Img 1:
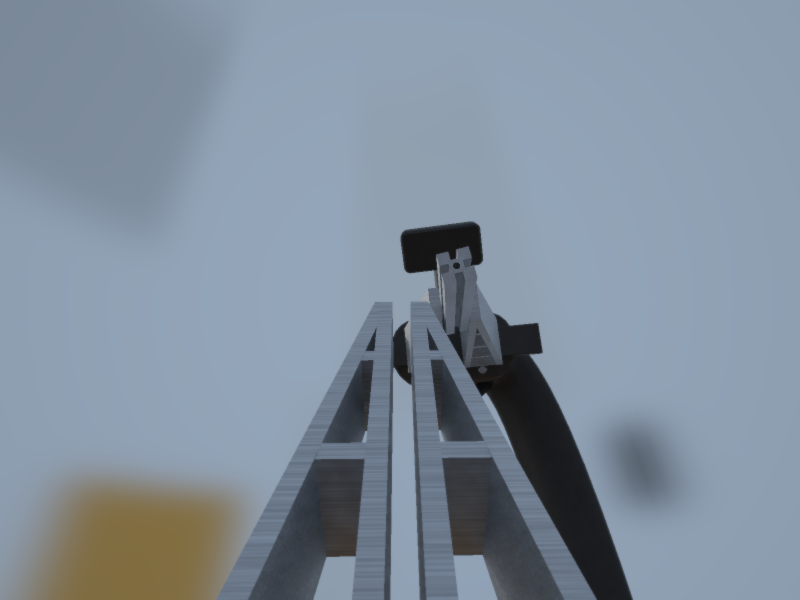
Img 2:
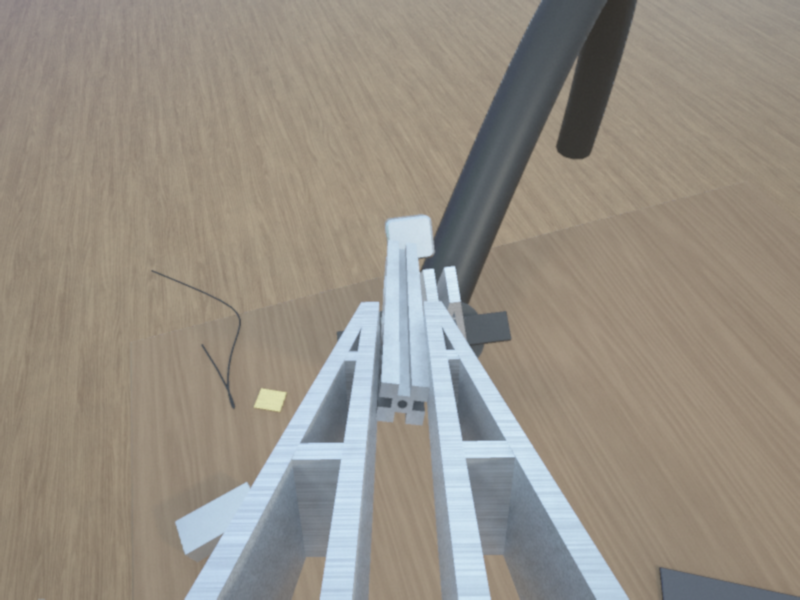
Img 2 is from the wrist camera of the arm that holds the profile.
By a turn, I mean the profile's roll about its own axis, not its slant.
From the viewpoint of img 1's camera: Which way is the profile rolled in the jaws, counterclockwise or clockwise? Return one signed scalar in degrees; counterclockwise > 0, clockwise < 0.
9
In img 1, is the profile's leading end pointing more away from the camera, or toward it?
toward
